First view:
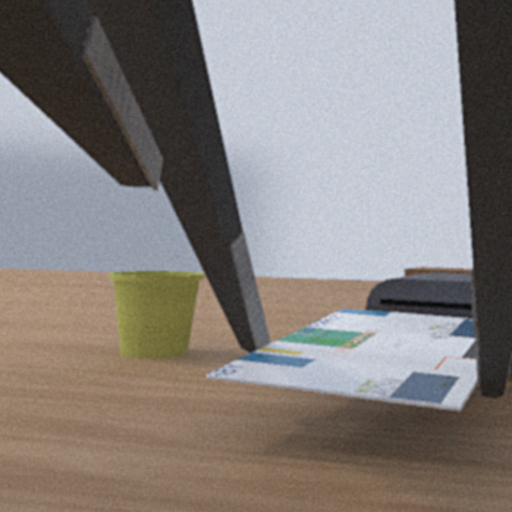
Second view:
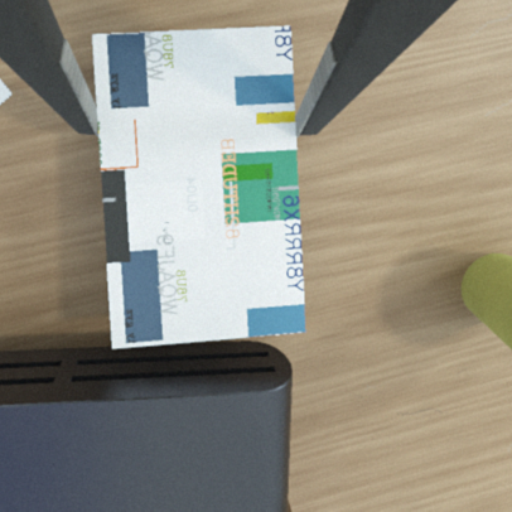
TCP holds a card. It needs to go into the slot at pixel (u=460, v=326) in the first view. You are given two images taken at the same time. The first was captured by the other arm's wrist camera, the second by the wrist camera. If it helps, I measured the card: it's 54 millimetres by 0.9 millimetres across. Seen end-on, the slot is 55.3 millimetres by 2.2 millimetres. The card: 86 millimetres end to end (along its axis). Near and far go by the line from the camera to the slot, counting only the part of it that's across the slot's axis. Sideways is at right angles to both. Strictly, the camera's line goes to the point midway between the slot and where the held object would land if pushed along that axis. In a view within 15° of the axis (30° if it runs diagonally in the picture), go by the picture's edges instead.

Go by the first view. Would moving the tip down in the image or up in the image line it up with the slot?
Down

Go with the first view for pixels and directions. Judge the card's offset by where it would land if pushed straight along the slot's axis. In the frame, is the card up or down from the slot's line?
It's up from the line in the frame.
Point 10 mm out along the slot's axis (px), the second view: (174, 325)

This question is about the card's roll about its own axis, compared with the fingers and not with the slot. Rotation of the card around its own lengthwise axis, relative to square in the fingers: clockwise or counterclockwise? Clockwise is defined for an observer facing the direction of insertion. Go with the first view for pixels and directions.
Counterclockwise
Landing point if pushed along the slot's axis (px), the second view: (209, 364)
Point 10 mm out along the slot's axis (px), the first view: (452, 330)

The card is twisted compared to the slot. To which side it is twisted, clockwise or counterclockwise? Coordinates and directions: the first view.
Clockwise
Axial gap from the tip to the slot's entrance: 7 mm
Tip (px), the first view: (424, 316)
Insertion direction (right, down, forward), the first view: [0.38, 0.07, 0.92]
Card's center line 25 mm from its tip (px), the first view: (404, 331)

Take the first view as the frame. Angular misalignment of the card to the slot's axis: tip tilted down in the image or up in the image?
Up

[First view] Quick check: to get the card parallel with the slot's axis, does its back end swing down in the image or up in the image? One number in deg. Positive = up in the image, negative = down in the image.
5

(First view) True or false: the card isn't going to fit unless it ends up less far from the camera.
True
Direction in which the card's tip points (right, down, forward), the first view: [0.33, 0.00, 0.94]
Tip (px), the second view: (210, 339)
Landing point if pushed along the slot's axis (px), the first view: (430, 314)
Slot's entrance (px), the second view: (174, 358)

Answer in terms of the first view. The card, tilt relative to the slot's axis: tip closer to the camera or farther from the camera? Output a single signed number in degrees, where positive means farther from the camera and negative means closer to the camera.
1

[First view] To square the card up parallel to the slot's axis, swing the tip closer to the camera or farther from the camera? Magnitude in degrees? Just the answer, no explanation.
1 deg closer
